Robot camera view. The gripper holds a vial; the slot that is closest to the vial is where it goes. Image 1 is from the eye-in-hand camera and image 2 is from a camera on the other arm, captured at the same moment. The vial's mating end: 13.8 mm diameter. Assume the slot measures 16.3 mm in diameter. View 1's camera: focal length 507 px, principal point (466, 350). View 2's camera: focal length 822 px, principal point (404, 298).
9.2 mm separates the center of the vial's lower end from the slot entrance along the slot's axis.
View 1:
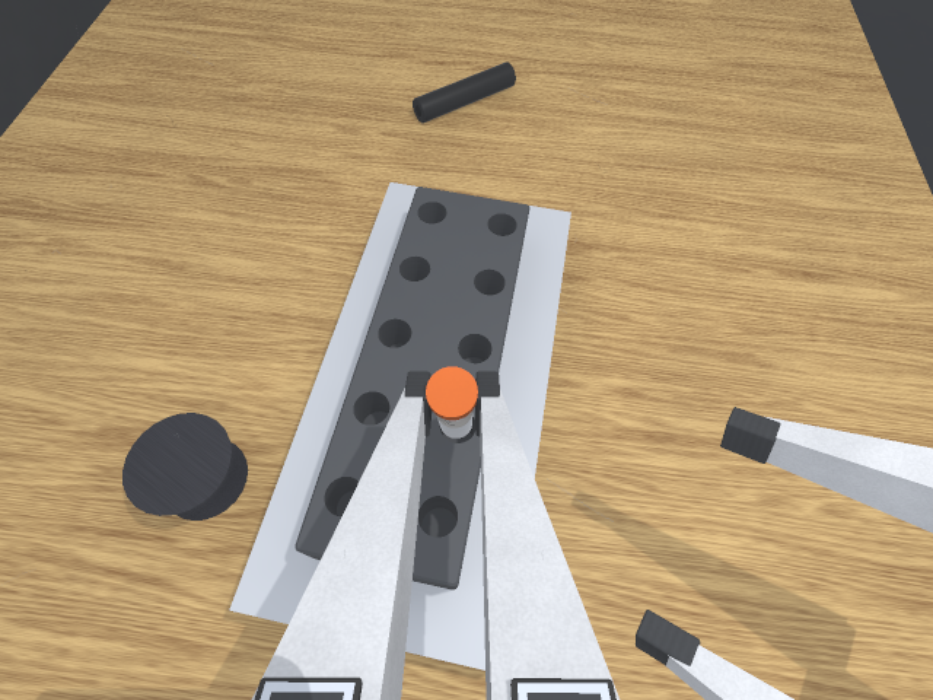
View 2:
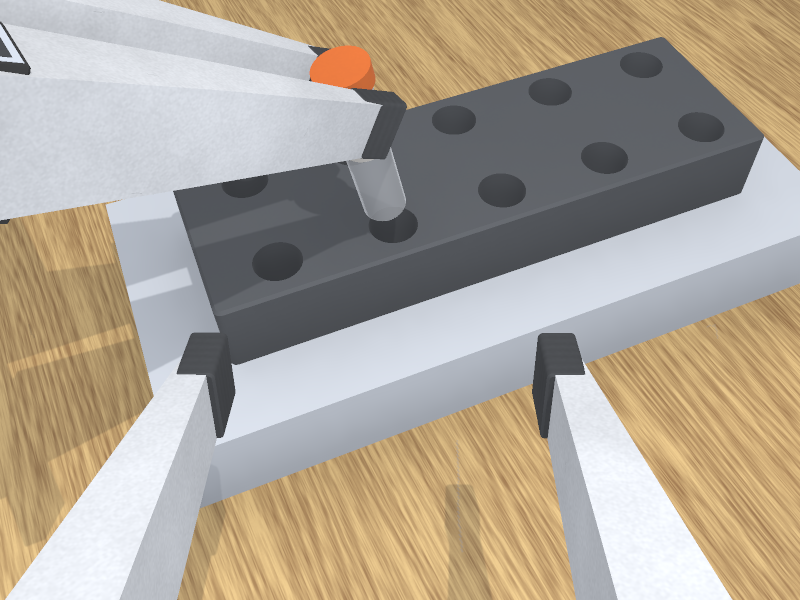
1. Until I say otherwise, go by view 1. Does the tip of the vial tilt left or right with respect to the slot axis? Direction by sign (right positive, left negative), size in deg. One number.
1.5

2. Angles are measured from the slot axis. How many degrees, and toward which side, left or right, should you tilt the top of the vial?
1.5 degrees, right

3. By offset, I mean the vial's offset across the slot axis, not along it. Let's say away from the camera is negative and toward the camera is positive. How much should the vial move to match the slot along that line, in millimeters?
-2 mm

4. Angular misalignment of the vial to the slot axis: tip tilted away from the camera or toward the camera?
away
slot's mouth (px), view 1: (458, 425)
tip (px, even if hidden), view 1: (456, 422)
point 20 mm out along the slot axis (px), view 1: (458, 408)
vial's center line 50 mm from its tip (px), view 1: (452, 396)
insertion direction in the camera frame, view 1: [-0.02, 0.47, 0.88]
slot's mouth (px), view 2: (393, 224)
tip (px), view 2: (385, 205)
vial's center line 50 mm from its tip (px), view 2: (346, 88)
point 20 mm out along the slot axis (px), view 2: (390, 180)
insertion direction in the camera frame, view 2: [0.03, 0.61, 0.79]
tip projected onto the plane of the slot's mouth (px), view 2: (386, 225)
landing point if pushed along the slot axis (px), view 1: (456, 429)

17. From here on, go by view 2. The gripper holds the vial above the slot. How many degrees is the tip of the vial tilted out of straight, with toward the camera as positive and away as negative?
-3.6°

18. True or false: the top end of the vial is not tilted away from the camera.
True
